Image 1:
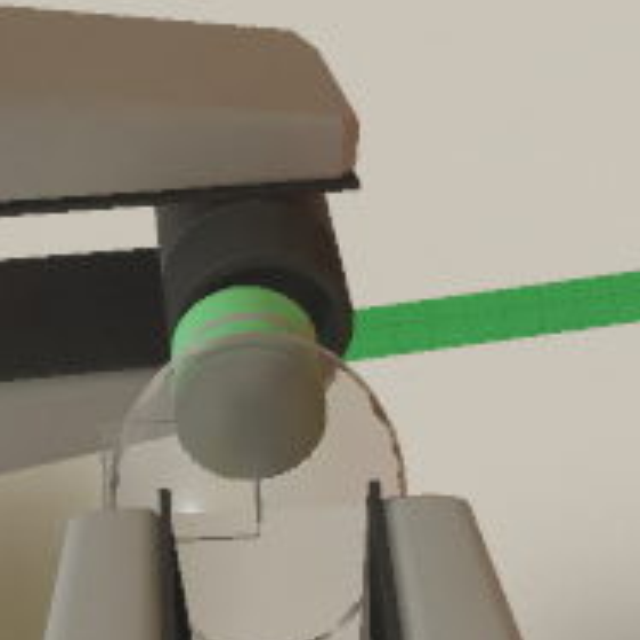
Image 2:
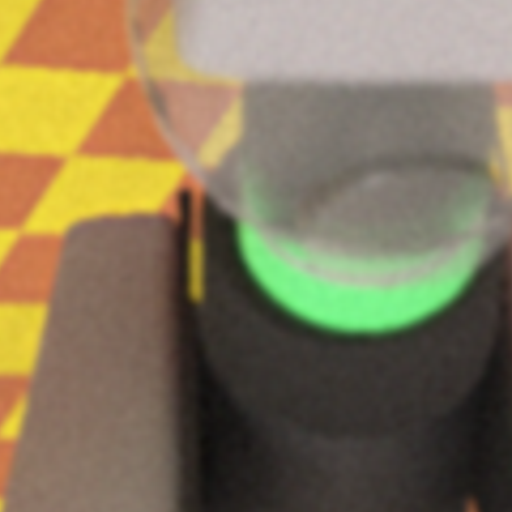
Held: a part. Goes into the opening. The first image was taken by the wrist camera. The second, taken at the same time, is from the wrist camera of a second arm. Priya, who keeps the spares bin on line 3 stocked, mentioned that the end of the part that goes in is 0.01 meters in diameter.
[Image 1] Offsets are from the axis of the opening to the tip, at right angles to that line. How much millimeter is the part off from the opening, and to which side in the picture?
1 mm to the left
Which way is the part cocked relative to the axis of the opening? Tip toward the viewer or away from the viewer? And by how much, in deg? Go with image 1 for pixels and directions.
away, 1°
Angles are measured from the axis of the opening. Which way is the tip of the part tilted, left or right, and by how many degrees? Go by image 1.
Right, 2 degrees
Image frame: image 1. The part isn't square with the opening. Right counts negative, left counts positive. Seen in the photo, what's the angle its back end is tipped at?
2°
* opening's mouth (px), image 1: [262, 331]
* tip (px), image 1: [244, 345]
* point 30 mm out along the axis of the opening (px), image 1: [314, 625]
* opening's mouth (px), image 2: [353, 218]
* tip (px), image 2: [361, 226]
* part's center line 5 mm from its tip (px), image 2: [365, 157]
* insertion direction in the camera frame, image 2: [-0.06, 0.73, 0.69]
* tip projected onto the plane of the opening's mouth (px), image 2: [360, 246]
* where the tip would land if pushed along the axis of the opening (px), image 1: [242, 333]
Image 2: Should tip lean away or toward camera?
toward
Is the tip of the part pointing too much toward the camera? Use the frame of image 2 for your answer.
No
